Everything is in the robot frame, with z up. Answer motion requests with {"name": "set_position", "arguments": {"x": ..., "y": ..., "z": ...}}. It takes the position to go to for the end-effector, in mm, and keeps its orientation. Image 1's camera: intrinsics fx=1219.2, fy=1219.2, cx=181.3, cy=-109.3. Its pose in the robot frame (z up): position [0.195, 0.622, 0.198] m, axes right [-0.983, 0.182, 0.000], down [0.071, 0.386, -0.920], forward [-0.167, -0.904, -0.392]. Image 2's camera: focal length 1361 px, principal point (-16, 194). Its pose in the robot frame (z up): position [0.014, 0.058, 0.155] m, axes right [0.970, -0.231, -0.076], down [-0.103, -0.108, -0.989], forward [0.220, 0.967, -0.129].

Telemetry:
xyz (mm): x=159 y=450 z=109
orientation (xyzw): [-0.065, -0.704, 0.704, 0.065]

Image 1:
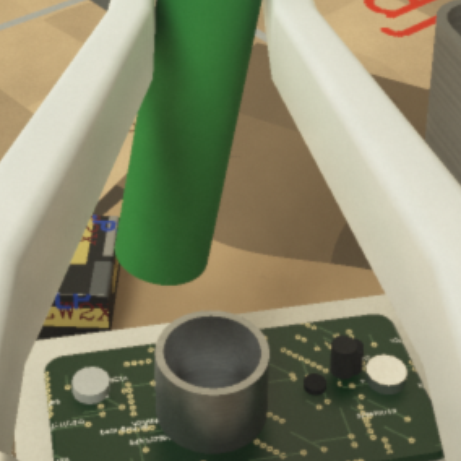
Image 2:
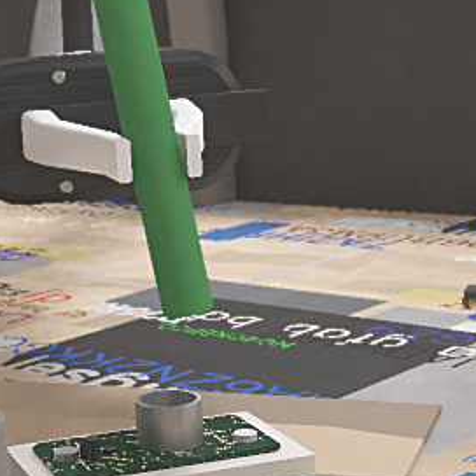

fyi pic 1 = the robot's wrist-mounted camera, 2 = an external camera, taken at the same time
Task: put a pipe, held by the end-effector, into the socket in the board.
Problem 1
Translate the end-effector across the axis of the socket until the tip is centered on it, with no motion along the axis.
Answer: {"name": "set_position", "arguments": {"x": 149, "y": 447, "z": 109}}
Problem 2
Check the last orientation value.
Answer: [-0.065, -0.704, 0.704, 0.065]
